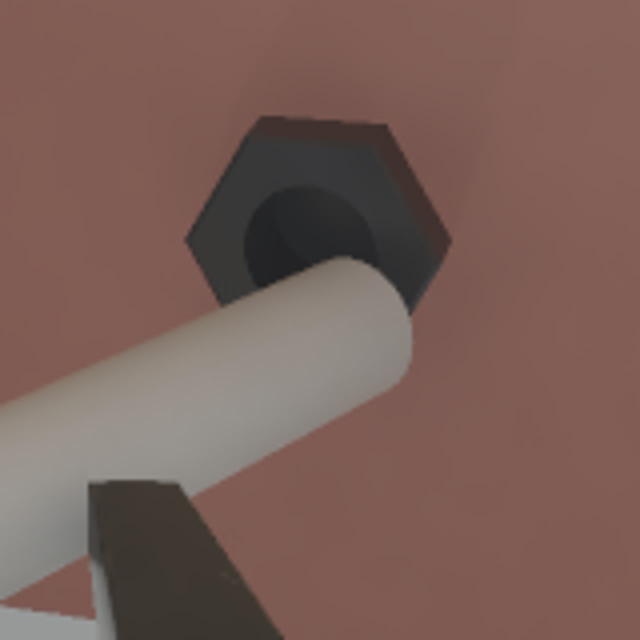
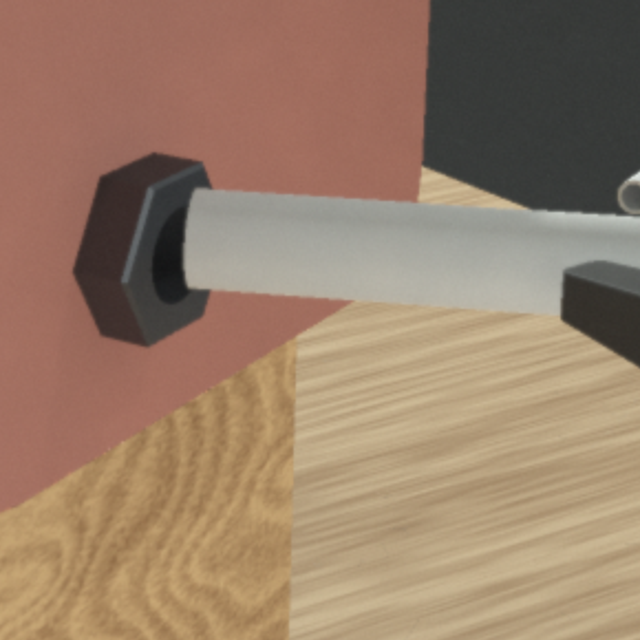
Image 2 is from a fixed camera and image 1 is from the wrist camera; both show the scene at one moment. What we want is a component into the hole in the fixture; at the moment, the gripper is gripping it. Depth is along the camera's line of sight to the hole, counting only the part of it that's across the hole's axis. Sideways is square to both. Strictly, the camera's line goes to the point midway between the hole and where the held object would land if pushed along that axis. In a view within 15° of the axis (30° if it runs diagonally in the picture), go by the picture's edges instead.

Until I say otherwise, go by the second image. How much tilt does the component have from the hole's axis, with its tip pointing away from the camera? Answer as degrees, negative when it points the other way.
-20

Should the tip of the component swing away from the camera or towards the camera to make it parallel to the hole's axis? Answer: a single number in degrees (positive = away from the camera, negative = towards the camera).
+20

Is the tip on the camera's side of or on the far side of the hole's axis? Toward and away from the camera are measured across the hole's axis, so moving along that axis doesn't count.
Camera's side

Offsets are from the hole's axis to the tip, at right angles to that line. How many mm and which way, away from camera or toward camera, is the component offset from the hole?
4.6 mm toward the camera.

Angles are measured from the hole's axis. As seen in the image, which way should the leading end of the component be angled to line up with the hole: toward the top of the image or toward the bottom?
top

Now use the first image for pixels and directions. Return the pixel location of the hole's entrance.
[310, 253]

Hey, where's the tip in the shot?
[353, 326]

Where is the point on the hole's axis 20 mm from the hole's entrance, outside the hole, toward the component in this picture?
[250, 351]

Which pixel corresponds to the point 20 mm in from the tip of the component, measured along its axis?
[178, 412]

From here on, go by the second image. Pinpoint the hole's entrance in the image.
[179, 255]

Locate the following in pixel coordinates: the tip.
[193, 238]

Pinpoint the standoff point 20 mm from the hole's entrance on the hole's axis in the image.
[374, 297]

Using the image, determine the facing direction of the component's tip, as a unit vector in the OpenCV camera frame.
[-0.97, -0.08, 0.23]

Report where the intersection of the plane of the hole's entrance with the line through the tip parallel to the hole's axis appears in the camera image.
[157, 230]

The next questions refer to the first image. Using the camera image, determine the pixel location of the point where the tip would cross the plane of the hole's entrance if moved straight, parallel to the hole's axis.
[362, 308]
